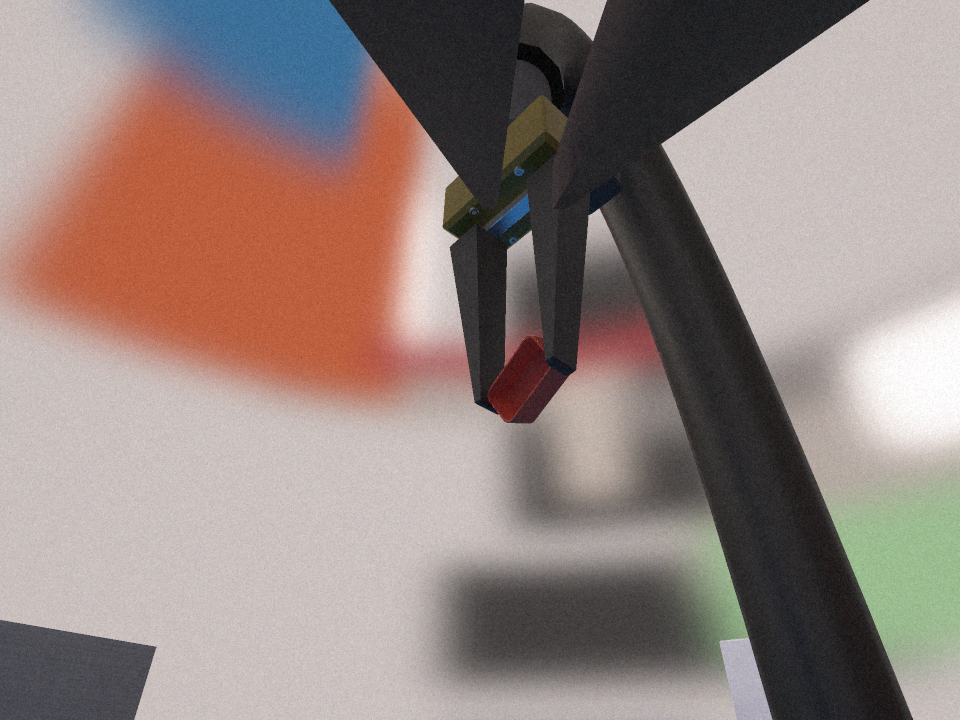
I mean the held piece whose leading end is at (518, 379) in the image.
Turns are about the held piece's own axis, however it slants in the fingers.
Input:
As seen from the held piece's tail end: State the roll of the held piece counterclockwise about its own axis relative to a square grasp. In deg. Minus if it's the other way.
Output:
-24
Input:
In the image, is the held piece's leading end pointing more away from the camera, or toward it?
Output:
toward
